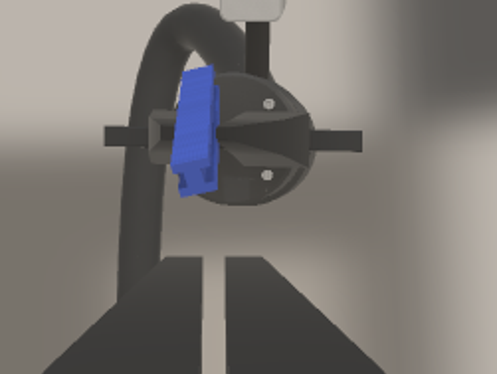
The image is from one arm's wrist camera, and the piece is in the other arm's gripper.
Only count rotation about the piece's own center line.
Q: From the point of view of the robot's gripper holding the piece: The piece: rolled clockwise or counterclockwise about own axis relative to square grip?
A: clockwise
